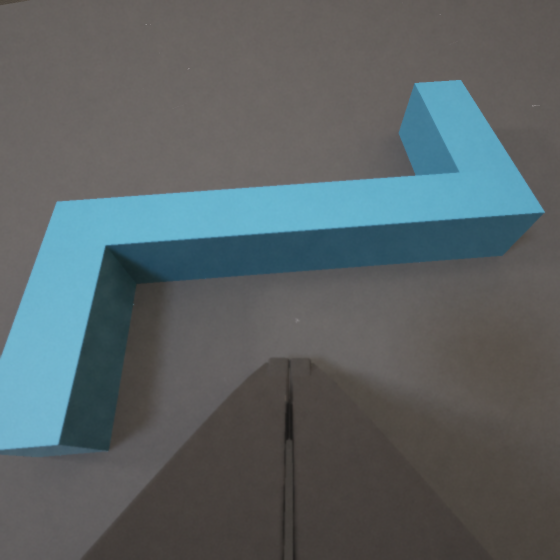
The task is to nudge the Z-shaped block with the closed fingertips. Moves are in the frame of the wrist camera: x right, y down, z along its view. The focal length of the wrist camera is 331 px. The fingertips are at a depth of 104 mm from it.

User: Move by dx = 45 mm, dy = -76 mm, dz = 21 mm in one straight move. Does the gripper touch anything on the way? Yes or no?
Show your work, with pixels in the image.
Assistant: Path of the gripper's tip: (289, 374) to (407, 156)
Height above the table: 7 mm to 26 mm
After 48 mm, a finger hits the Z-shaped block at (341, 234).
Answer: Yes

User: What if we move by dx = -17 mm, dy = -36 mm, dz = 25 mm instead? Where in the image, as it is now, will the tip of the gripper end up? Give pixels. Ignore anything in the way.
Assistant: (244, 264)
